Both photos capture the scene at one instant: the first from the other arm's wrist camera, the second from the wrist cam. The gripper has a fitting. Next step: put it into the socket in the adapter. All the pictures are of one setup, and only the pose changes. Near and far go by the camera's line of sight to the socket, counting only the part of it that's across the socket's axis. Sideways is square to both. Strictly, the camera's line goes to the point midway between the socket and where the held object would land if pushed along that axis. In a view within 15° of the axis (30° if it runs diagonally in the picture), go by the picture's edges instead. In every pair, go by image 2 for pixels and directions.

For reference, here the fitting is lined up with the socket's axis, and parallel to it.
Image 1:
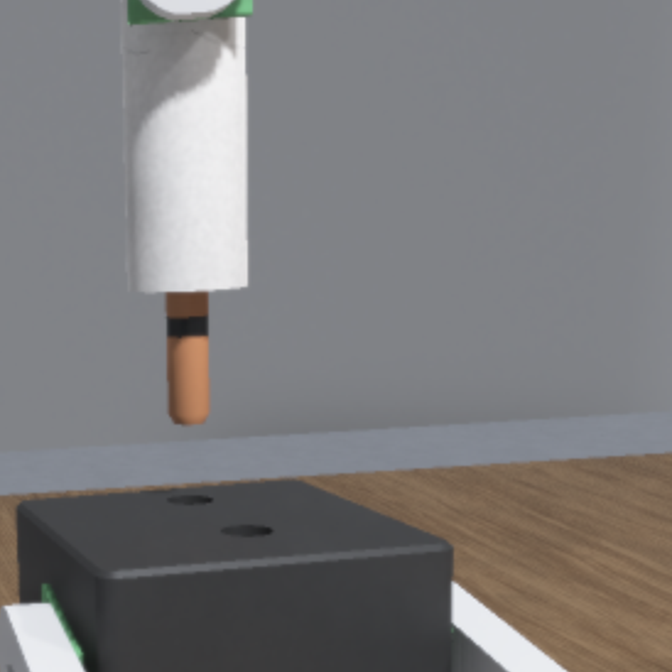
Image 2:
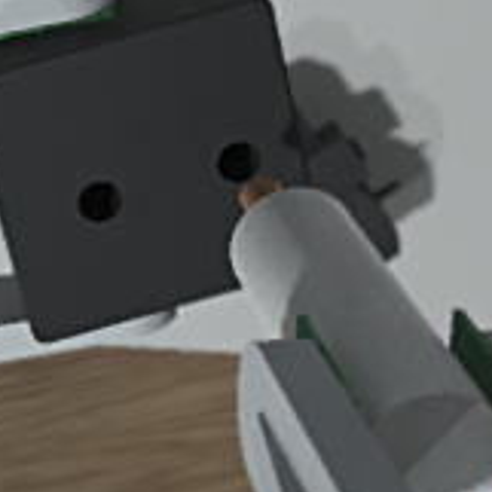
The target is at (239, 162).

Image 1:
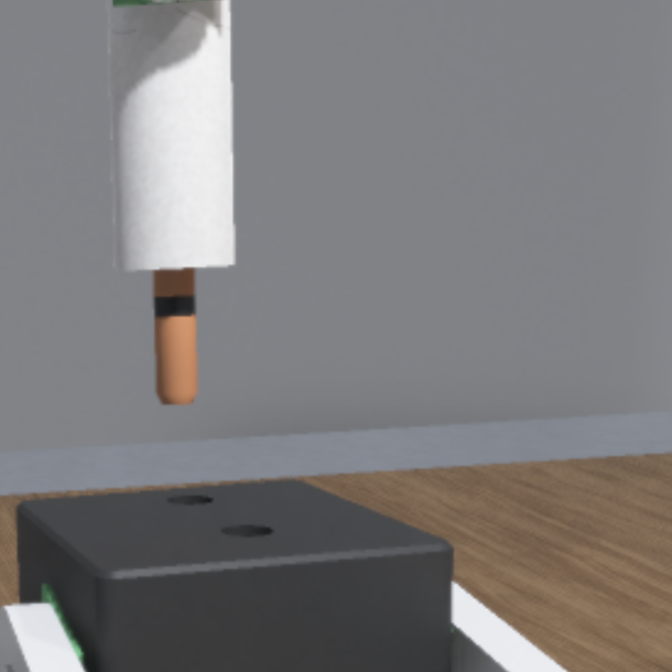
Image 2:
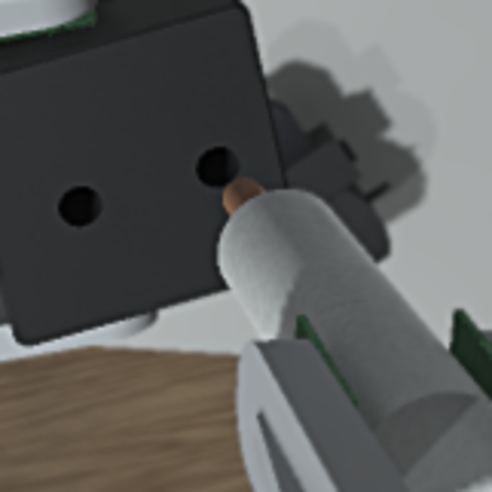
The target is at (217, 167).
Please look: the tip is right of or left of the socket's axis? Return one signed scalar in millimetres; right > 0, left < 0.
0.6

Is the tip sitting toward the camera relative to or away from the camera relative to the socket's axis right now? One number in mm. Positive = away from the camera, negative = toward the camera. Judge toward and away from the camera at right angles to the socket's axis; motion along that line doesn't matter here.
-1.0

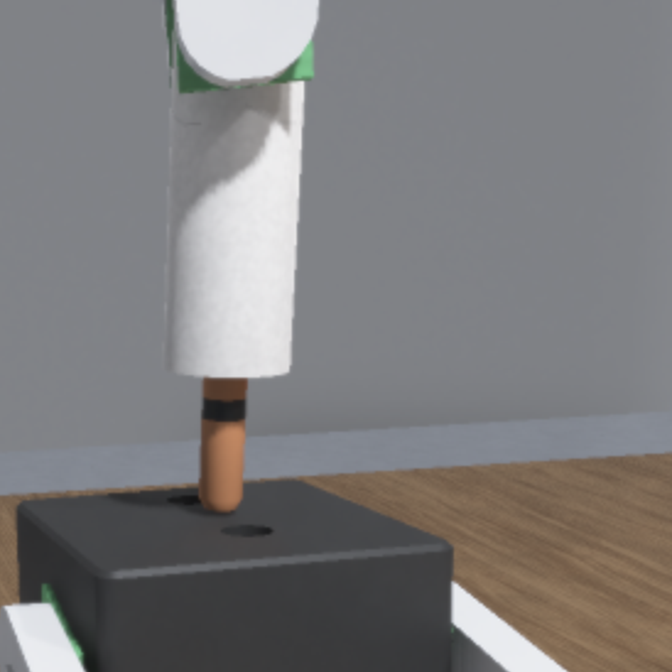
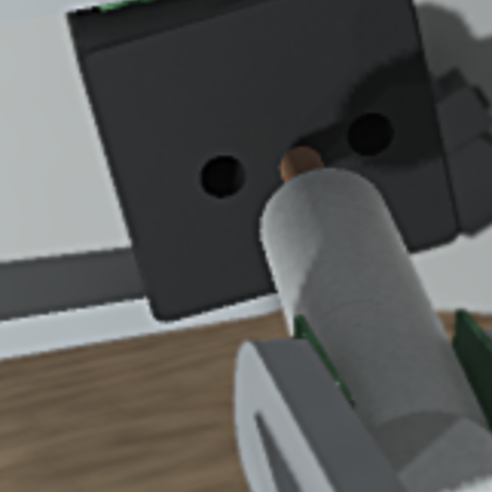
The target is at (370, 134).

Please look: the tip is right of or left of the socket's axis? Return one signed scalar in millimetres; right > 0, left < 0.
-7.7

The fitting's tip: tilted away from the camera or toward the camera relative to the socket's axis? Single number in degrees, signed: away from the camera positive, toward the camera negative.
-1.3

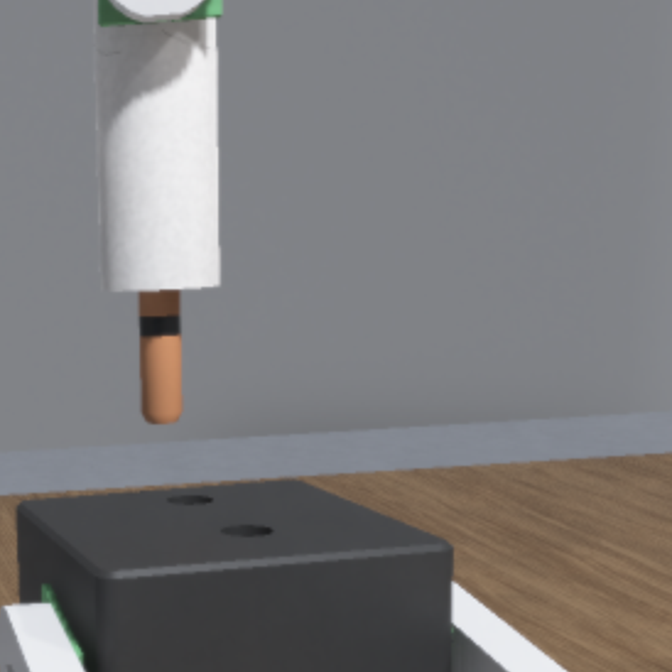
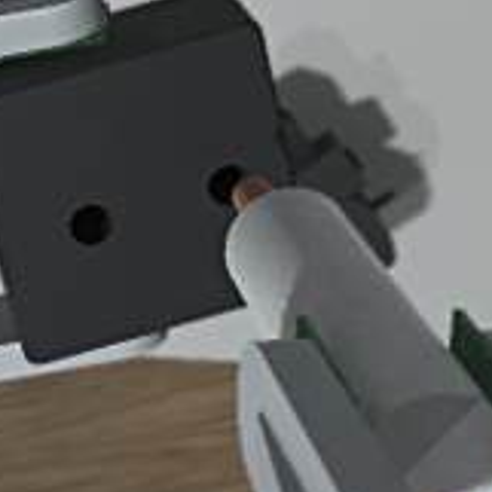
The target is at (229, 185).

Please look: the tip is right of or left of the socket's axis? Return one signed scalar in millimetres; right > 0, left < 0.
1.6

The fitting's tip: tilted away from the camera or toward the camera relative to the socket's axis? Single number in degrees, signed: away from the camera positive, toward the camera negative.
-0.5

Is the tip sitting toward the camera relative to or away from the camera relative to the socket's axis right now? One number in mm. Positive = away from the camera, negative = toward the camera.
-2.4

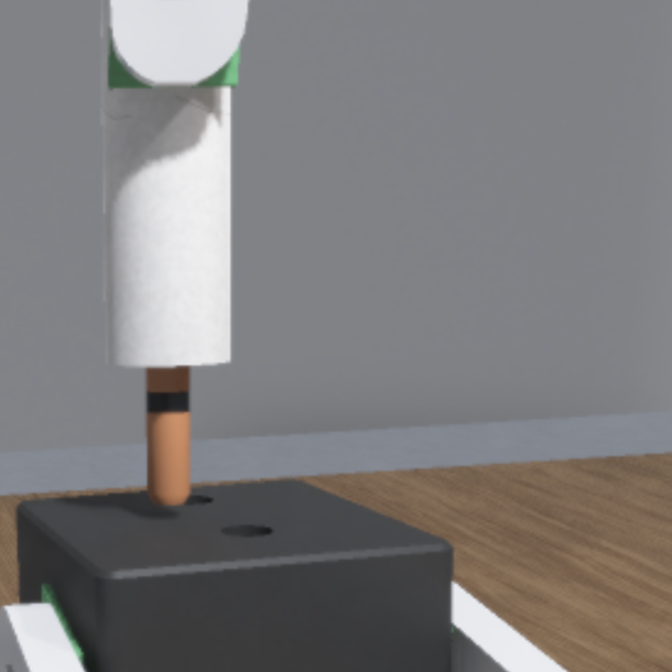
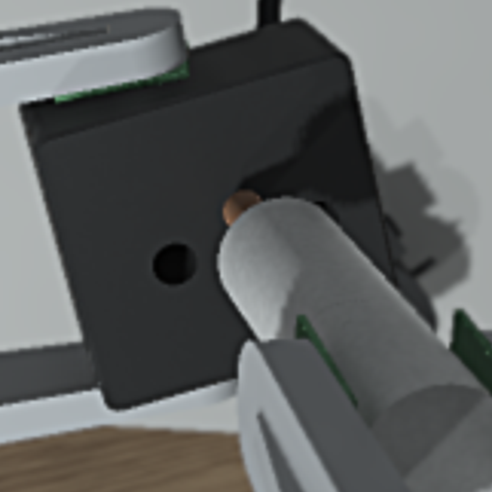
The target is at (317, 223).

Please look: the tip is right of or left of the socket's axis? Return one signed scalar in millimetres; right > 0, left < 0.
-8.9

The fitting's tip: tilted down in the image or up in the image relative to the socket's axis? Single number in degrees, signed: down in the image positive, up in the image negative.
-0.7

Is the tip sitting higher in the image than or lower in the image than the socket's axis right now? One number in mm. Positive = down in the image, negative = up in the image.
-2.8

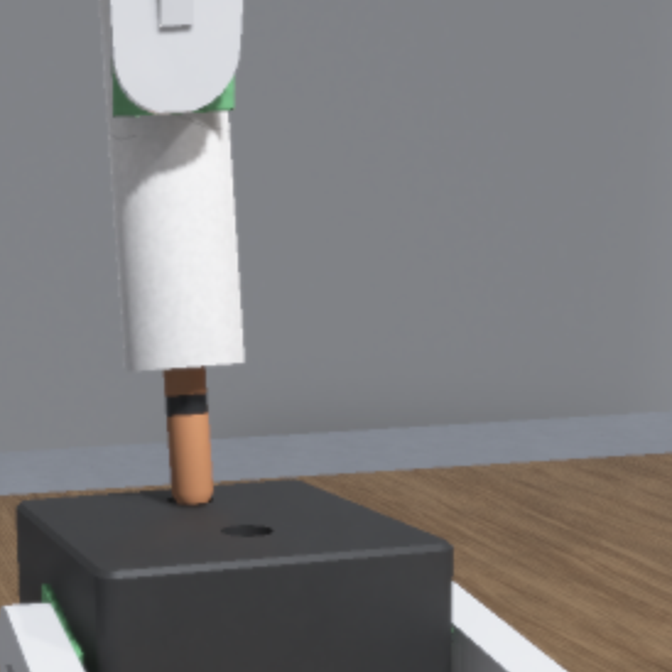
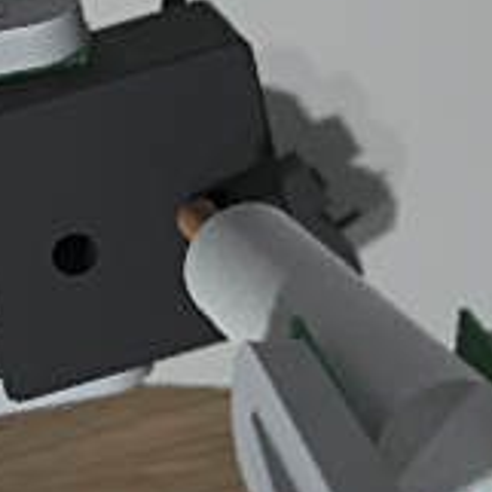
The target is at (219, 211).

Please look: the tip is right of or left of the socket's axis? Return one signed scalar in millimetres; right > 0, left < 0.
-2.8

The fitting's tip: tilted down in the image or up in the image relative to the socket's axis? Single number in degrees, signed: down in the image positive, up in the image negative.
2.5

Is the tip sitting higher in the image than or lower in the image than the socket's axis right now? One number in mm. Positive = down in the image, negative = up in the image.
0.1
